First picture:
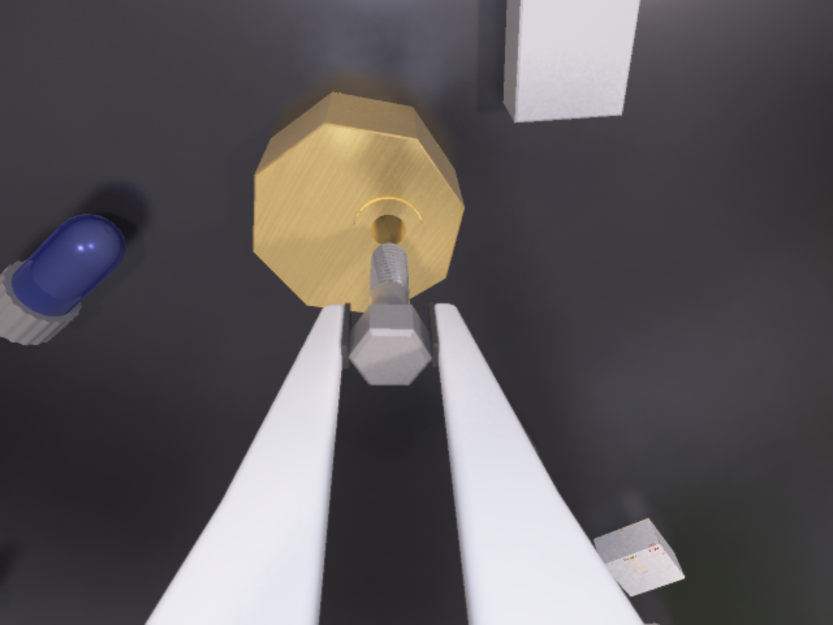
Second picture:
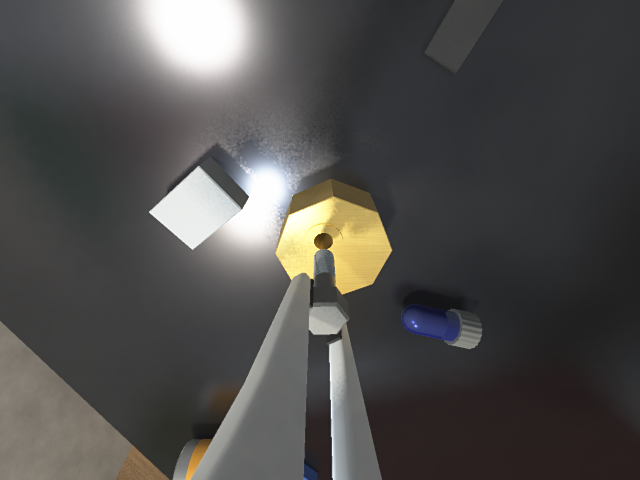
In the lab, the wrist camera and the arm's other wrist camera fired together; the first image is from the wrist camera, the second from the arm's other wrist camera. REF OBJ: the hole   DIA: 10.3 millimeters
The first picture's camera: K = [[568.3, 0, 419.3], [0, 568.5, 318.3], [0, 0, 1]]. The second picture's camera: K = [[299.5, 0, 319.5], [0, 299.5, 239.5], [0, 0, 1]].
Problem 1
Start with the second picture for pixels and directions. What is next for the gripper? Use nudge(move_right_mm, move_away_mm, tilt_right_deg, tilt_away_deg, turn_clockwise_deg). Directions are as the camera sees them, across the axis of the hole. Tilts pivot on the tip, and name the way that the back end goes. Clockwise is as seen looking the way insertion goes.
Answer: nudge(0.0, 0.1, 0, 0, 0)
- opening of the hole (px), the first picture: (388, 230)
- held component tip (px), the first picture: (389, 258)
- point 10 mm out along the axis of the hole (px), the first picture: (388, 247)
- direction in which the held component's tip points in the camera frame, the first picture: [-0.05, -0.60, 0.80]
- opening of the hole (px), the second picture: (323, 241)
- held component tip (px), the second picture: (323, 257)
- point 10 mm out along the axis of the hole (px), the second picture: (323, 251)
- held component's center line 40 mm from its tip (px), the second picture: (325, 315)
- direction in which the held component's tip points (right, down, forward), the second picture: [0.00, -0.49, 0.87]
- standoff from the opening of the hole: 16 mm
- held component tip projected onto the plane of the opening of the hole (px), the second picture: (323, 241)
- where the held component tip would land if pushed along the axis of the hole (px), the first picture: (388, 230)
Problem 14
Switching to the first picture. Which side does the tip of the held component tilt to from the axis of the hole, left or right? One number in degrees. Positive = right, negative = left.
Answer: 0
